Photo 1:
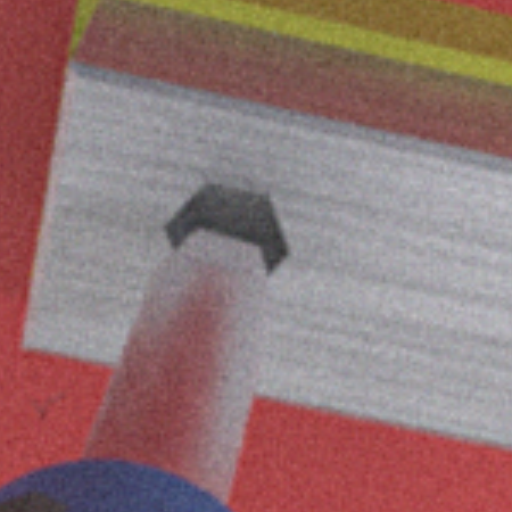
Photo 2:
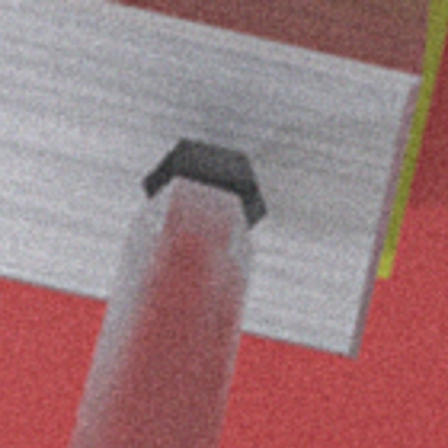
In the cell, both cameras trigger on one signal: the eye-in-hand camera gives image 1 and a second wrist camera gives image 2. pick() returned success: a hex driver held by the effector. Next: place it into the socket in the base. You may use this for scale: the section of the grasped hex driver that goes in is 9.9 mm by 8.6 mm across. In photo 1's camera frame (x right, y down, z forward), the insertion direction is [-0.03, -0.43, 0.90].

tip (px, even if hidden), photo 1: x=215, y=285
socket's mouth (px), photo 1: x=227, y=240
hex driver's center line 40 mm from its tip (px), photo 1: x=157, y=469
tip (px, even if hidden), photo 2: x=195, y=231
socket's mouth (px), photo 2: x=204, y=197
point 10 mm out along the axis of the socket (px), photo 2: x=190, y=249
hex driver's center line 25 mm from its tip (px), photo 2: x=157, y=392
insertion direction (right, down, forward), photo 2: [0.02, -0.60, 0.80]
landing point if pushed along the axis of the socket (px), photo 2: x=207, y=187
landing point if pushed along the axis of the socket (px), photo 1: x=224, y=249

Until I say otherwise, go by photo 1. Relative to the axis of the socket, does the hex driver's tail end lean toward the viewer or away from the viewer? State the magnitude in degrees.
toward, 3°

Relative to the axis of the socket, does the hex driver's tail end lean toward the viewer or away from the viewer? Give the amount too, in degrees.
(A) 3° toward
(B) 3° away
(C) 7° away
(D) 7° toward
A

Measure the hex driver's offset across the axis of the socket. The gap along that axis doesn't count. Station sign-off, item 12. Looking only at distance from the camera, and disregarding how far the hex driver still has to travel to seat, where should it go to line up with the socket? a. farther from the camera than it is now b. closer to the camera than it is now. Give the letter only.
b

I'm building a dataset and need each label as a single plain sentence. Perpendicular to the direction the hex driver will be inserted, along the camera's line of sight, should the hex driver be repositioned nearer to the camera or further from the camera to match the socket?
It should be repositioned nearer to the camera.

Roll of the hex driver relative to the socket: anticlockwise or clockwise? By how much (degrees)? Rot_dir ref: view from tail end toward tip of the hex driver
clockwise, 5°

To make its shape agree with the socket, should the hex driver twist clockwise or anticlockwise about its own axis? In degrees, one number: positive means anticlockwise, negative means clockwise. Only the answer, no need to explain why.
5

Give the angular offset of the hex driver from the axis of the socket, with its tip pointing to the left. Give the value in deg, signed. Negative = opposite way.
-1
